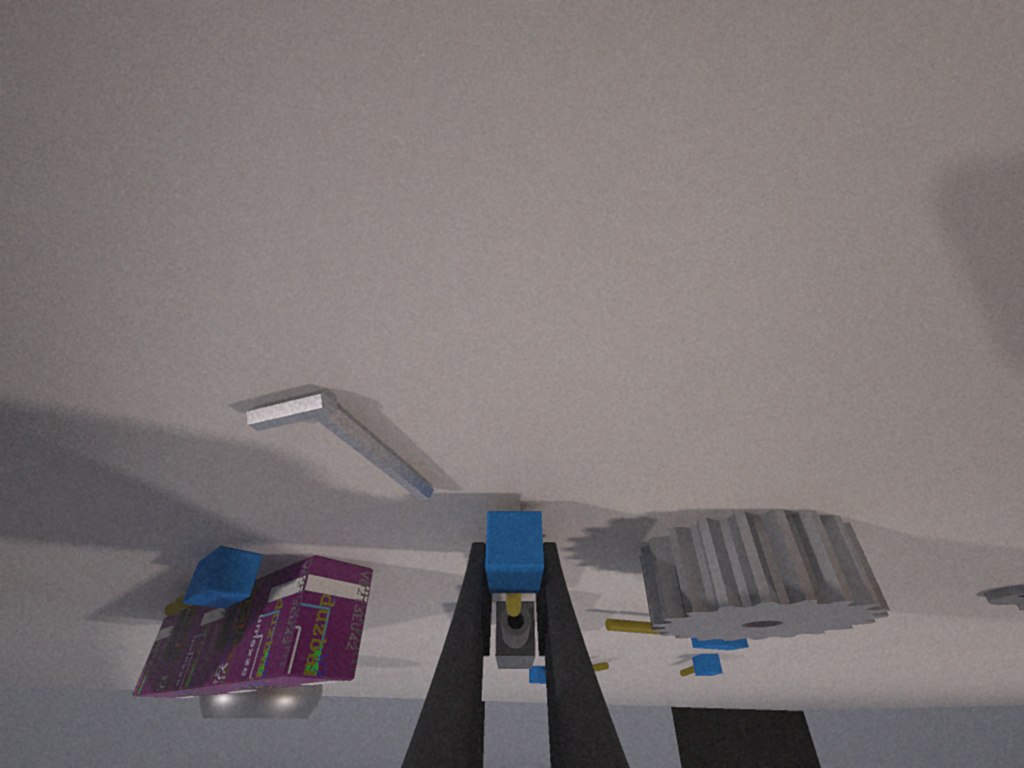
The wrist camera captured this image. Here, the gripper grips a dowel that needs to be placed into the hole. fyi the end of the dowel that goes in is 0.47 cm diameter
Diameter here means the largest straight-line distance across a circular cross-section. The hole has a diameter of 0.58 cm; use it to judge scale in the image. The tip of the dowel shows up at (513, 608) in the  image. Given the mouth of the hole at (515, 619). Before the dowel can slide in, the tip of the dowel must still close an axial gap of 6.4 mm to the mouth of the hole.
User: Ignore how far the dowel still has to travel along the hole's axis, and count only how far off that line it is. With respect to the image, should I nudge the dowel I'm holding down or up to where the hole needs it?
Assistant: down

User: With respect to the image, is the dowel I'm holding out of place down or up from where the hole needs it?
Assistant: up
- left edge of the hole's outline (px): (507, 619)
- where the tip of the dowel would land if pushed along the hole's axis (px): (513, 612)

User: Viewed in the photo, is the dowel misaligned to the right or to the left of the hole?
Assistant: Left

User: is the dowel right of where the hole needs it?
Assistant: no
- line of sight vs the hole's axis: 10°
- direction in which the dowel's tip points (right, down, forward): [0.00, 0.59, 0.81]
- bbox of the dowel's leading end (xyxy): [506, 601, 520, 616]
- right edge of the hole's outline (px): (524, 619)
